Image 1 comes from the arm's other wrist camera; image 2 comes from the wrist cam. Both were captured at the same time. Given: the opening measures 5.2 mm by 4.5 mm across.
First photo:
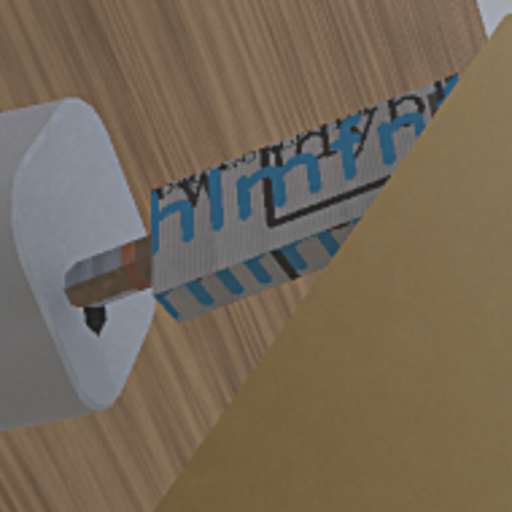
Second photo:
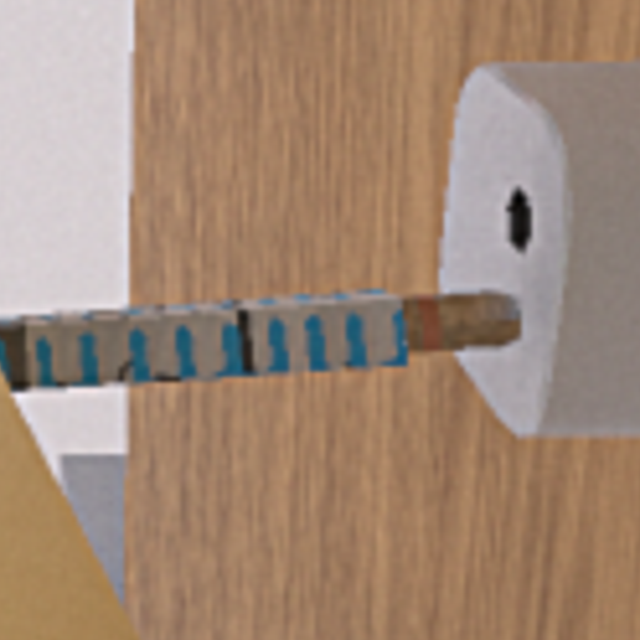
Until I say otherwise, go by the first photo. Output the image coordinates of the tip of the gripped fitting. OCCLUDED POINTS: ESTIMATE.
[72, 290]
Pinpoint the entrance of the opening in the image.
[94, 307]
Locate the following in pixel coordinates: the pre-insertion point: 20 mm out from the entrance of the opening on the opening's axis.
[306, 264]
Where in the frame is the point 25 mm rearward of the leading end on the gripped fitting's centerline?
[343, 187]
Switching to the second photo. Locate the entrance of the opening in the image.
[519, 220]
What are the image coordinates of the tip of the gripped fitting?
[516, 316]
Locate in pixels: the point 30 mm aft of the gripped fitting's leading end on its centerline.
[90, 346]
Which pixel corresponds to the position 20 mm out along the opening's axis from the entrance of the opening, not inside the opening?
[242, 224]
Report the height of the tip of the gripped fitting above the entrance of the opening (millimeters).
1.5 mm
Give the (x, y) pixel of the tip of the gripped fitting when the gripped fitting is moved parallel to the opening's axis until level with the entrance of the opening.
[537, 316]
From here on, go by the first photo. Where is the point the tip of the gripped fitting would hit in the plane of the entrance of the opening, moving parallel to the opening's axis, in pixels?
[56, 294]
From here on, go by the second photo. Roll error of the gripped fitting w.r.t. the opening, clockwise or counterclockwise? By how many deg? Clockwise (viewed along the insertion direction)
counterclockwise, 23°
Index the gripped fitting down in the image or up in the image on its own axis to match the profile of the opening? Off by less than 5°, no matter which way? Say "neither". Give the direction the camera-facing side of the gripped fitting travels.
down
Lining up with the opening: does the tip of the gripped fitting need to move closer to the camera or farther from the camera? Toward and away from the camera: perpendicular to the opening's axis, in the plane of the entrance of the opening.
farther
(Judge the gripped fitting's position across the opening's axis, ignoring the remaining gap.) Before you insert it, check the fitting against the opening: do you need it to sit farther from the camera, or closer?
Farther
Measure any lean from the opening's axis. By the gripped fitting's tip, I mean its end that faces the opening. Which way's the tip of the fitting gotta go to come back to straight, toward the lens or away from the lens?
Away
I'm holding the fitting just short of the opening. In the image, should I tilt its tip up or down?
Down
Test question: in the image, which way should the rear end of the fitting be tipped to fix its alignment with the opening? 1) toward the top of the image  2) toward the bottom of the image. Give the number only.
1
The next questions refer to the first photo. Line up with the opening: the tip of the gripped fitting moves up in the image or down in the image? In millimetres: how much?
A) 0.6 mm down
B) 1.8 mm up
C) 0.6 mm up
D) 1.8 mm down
D
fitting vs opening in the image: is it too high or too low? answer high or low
high
